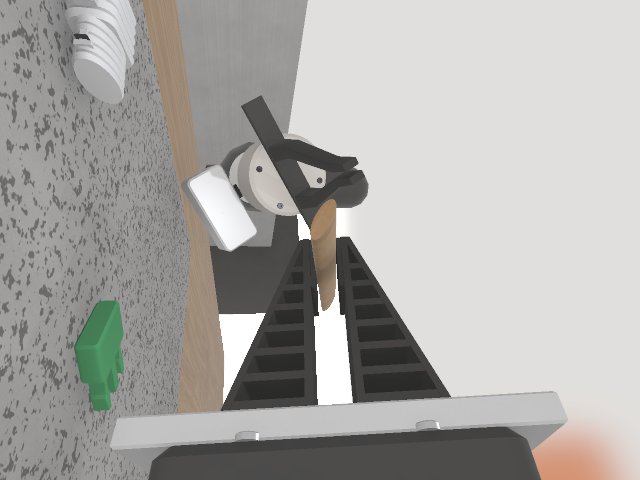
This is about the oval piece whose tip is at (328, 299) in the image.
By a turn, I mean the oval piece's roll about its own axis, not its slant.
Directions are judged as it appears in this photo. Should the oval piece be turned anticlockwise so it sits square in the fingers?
yes
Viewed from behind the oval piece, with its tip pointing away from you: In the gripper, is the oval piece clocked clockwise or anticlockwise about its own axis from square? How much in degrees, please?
clockwise, 29°
